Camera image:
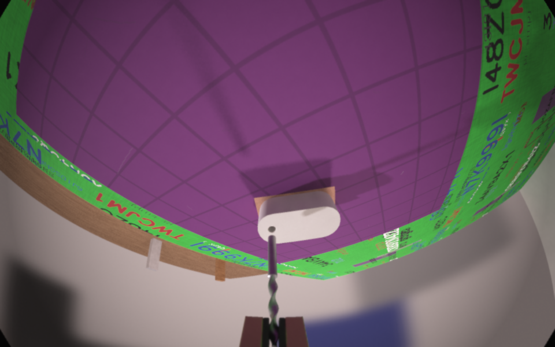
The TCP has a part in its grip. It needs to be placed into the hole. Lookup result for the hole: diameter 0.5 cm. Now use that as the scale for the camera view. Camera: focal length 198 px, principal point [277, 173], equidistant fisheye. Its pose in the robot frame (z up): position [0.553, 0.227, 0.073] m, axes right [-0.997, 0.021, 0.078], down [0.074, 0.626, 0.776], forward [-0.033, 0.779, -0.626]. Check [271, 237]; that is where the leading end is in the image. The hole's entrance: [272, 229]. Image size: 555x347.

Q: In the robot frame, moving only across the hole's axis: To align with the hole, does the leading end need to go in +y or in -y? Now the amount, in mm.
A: 1.4 mm +y
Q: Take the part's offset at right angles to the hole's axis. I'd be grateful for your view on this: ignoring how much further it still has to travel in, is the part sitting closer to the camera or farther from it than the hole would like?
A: closer
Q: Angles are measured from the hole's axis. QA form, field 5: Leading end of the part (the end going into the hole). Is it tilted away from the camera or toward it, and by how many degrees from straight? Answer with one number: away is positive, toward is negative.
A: -2°
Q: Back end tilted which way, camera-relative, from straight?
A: Away from the camera.
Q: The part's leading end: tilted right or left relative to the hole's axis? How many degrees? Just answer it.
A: 2 degrees left
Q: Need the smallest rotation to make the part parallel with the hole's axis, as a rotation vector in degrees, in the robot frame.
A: [2, 1, 1]
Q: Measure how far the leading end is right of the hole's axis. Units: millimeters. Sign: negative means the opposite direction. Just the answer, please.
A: 0.0
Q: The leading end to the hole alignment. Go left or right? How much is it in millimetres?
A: 0.0 mm
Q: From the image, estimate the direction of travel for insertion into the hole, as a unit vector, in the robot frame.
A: [-0.05, 0.46, -0.89]
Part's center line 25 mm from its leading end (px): [272, 270]
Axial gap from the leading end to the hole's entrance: 9.4 mm
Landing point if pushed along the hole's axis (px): [272, 227]
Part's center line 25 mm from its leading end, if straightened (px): [271, 269]
